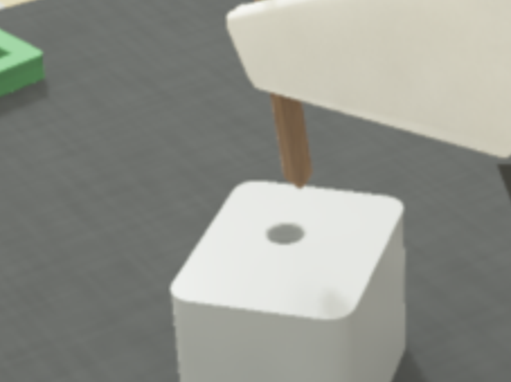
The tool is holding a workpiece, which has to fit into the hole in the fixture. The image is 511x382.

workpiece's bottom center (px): [300, 187]
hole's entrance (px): [285, 233]
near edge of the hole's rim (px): [286, 243]
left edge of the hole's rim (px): [266, 234]
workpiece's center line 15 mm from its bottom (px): [289, 117]
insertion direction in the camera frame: [0.02, 0.88, 0.48]
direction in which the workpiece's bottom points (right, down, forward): [0.10, 0.83, 0.55]
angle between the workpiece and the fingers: 68°
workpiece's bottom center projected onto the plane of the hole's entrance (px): [303, 239]
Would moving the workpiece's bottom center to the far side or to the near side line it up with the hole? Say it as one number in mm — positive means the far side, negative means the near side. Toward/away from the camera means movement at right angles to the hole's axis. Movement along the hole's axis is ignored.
2.4
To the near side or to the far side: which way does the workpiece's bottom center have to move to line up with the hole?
far side
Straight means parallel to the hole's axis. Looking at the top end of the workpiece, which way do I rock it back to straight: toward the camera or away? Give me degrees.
Away from the camera, 4°
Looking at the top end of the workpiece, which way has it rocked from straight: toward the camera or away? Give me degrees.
Toward the camera, 4°
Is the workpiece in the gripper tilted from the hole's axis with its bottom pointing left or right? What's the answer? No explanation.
right
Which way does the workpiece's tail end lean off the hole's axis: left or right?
left
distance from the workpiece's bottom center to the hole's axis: 3.9 mm
